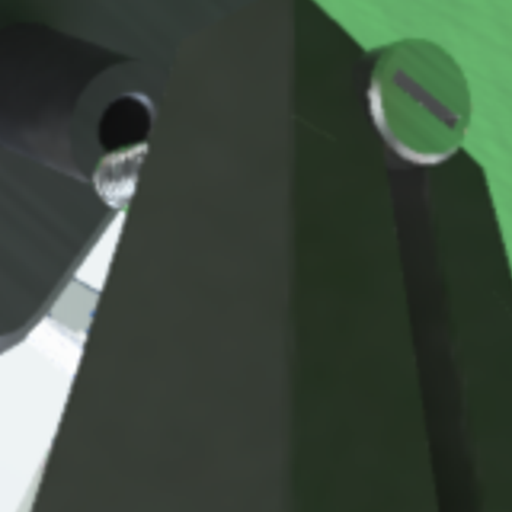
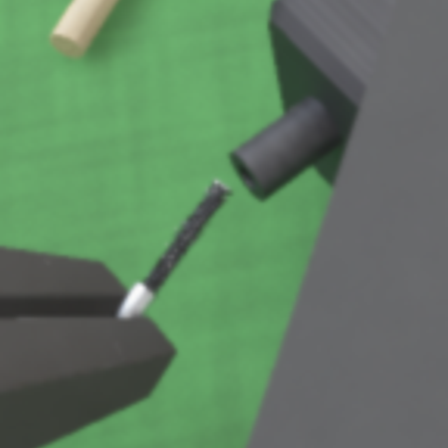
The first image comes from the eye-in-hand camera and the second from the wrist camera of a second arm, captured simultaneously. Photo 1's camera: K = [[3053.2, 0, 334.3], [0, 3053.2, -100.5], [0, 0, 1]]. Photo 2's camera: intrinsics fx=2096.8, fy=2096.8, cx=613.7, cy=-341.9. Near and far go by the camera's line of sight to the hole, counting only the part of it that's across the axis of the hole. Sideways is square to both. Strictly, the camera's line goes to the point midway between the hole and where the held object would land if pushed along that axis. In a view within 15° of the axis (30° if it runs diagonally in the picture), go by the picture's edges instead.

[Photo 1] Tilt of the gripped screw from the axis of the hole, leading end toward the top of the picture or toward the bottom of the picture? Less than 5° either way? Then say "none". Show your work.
Leading end at (117, 179)
20 mm back along its center line: (344, 120)
If it were straight, that would be at (342, 274)
The difference has a component of 143.5 px toward the top of the picture
At about 21.7 px/mm, that's 143.5 / 21.7 = 6.6 mm
Its rear end leans asin(6.6 / 20) = 19° that way, so its leading end points toward the bottom of the picture
Answer: Down
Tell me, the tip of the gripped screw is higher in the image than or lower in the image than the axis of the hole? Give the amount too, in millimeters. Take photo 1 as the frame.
Lower, 2.7 mm
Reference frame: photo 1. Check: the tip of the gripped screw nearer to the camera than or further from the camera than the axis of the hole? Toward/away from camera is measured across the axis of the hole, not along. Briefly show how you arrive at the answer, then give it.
Photo 1: leading end at (117, 179), hole at (127, 126)
Photo 2: leading end at (223, 185), hole at (247, 177)
Let g be the gap along the axis, d the offset away from photo 1's camera, and s the offset downward in photo 1
s ≈ 2.7 mm
In photo 1 it looks 0.5 mm out along the axis: 0.56 g + 0.83 d - 0.01 s = 0.5
In photo 2 it looks 2.7 mm out along the axis: 0.97 g + 0.17 d - 0.16 s = 2.7
Solving: g = 3.5 mm, d = -1.8 mm
Answer: Nearer
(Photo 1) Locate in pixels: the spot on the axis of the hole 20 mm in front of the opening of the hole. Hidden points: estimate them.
(346, 213)
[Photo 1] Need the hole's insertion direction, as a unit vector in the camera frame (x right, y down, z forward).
[-0.58, -0.15, 0.80]
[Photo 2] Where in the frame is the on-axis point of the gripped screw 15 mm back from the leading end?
(142, 297)
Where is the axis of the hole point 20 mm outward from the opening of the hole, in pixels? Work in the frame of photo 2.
(103, 282)
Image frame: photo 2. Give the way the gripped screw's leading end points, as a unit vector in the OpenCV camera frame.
[0.55, -0.75, 0.36]
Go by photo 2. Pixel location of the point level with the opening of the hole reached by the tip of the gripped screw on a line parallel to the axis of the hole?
(248, 167)
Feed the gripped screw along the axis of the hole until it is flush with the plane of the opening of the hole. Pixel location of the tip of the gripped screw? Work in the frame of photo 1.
(83, 164)
